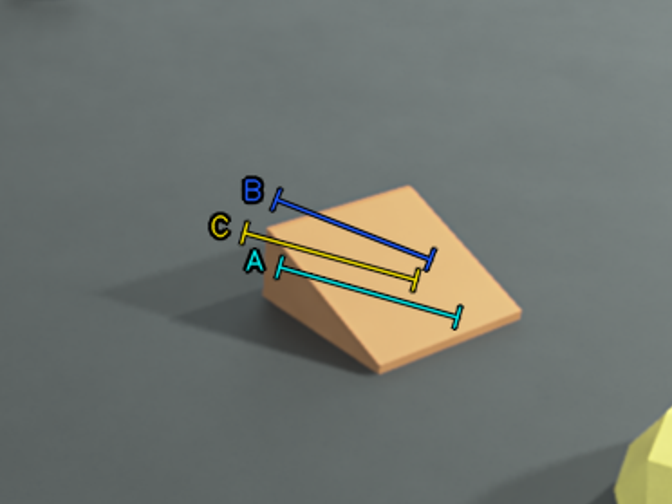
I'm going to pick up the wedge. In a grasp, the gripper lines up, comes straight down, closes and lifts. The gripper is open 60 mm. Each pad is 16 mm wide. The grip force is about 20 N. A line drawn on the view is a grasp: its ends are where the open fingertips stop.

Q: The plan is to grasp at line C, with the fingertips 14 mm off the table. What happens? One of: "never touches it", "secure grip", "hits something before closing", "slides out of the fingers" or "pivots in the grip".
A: slides out of the fingers
